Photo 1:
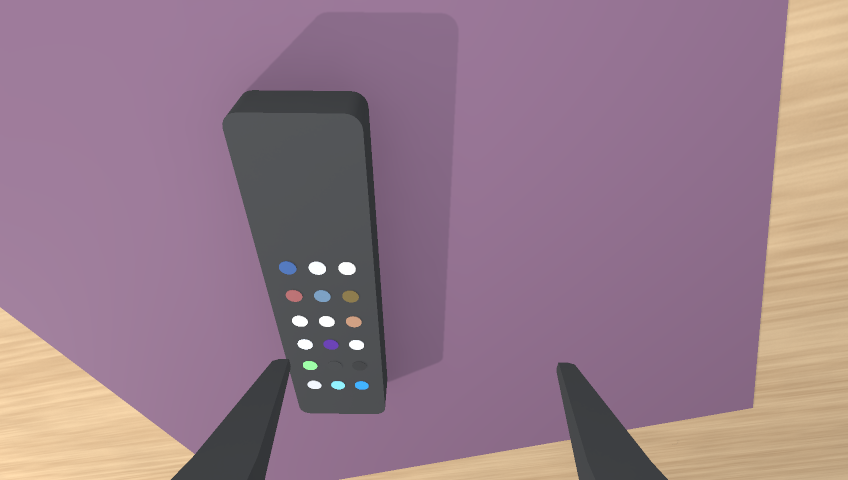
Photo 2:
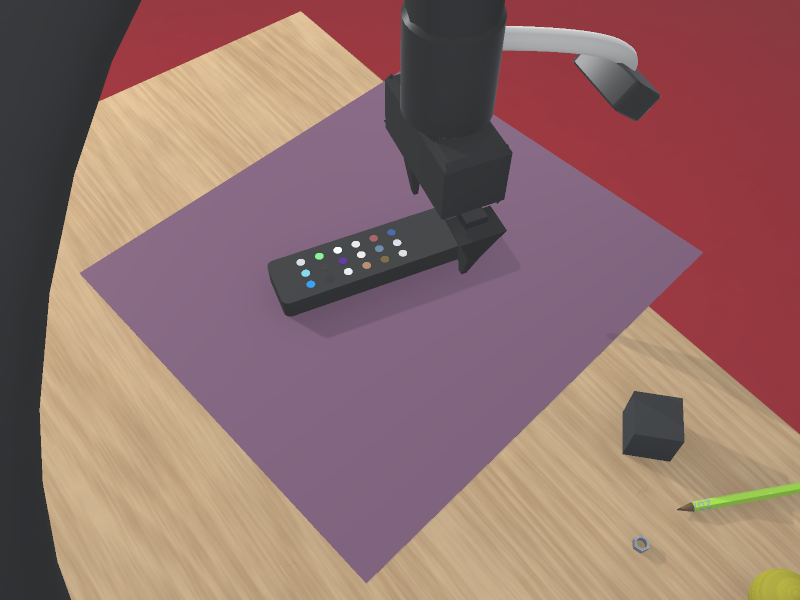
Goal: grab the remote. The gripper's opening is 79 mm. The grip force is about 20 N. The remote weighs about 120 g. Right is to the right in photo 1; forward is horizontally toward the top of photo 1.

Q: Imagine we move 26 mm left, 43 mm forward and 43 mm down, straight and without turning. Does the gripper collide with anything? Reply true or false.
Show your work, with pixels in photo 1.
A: Path of the gripper's tip: (423, 364) to (339, 161)
Height above the table: 75 mm to 32 mm
Nothing is in the way.
Answer: false

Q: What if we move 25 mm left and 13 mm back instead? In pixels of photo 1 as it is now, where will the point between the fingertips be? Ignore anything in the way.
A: (344, 388)

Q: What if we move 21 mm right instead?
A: (494, 364)
